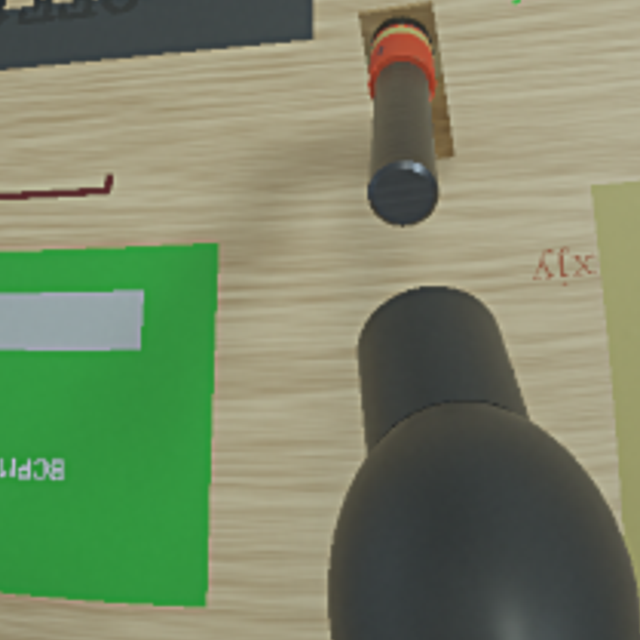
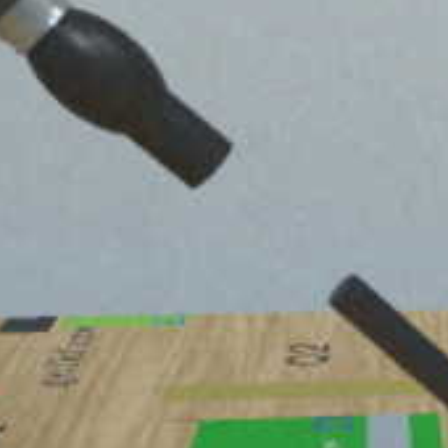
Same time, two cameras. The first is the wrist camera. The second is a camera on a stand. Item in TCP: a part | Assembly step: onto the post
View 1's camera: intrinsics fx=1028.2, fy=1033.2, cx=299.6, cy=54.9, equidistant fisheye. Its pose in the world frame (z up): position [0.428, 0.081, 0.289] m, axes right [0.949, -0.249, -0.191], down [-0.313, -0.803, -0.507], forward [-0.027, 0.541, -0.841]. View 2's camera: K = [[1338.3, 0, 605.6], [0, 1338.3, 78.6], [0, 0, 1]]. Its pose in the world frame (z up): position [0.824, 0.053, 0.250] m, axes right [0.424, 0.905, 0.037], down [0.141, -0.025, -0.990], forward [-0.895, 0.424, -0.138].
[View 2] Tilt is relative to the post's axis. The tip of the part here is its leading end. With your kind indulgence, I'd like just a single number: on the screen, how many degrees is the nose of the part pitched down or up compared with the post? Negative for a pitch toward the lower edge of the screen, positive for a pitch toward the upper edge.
+2°

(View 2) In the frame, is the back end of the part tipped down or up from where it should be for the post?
down

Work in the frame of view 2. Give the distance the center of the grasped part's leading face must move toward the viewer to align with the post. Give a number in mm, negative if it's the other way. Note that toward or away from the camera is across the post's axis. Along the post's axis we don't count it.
-3.9

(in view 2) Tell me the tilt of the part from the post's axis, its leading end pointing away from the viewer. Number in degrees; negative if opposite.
5

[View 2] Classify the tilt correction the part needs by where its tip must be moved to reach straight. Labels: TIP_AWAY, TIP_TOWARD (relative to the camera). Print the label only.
TIP_TOWARD
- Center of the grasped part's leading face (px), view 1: (429, 348)
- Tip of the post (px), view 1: (403, 196)
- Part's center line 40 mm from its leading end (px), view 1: (477, 577)
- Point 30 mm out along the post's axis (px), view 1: (403, 278)
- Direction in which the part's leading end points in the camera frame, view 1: [0.00, -0.27, 0.96]
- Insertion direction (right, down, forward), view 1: [0.09, -0.27, 0.96]
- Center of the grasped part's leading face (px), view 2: (212, 166)
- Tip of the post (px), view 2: (340, 287)
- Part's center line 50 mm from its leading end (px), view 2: (74, 52)
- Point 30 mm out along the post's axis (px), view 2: (267, 223)
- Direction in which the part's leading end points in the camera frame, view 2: [0.66, 0.66, 0.35]
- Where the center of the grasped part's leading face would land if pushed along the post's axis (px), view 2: (346, 284)
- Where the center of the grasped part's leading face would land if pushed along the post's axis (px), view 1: (421, 180)

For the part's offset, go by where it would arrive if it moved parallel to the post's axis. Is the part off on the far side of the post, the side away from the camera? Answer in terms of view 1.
No
